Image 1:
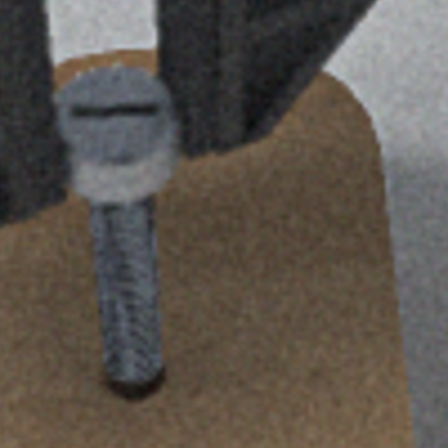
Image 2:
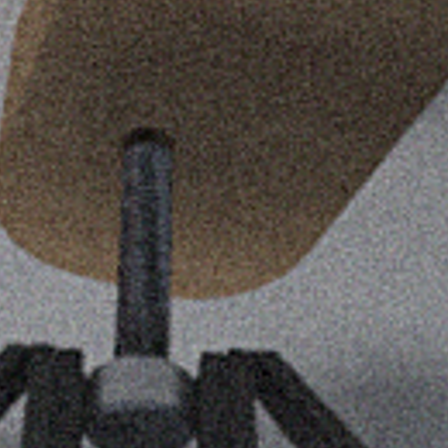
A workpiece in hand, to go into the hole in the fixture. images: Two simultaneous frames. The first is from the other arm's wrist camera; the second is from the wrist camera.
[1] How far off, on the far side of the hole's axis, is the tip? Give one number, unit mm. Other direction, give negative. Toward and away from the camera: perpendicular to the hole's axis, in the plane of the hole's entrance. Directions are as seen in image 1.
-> +0.1
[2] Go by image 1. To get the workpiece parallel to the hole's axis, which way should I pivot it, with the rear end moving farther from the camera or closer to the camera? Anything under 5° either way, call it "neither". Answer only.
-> neither
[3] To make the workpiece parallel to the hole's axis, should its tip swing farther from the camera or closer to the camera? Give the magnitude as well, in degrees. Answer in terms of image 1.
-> 0°
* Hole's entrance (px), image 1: (134, 370)
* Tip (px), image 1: (133, 360)
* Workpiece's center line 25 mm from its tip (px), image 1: (114, 111)
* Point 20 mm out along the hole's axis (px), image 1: (120, 179)
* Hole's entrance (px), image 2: (148, 150)
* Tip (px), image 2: (148, 159)
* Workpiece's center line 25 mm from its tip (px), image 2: (139, 435)
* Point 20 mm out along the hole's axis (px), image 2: (142, 357)
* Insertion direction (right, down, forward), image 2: [0.03, -0.78, 0.62]
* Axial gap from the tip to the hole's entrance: 1.1 mm
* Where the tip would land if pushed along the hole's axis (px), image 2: (148, 150)
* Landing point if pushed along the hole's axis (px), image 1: (133, 369)
